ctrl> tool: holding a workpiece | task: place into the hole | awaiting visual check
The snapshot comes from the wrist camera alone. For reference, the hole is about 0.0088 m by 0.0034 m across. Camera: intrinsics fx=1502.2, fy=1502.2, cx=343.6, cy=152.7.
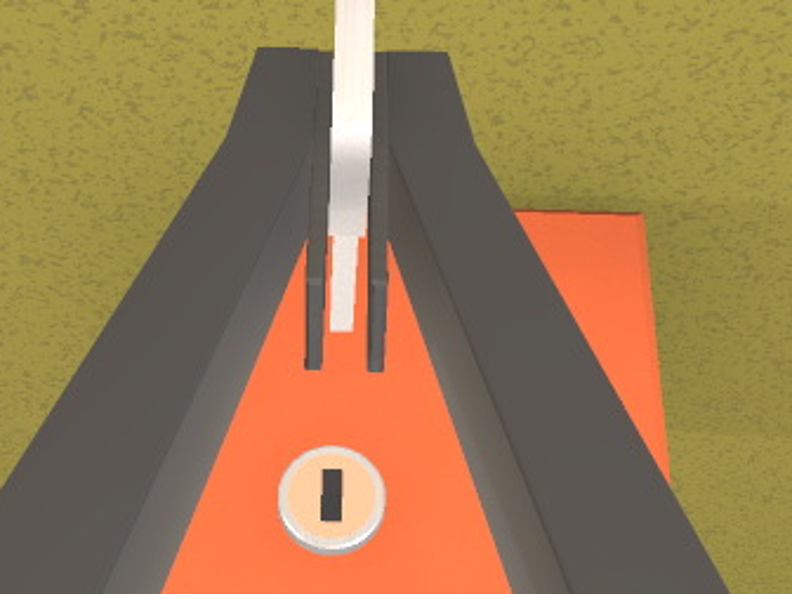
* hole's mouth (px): (331, 495)
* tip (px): (341, 312)
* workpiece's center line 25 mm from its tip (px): (346, 208)
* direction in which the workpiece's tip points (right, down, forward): [-0.02, 0.55, 0.83]
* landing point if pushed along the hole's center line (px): (333, 495)
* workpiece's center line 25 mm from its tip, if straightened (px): (345, 208)
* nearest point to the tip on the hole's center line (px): (338, 312)
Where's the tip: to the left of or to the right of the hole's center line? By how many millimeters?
0.3 mm right
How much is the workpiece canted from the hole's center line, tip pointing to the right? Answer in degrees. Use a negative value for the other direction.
0
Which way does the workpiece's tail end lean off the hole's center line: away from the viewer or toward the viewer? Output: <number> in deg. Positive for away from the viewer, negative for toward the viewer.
0
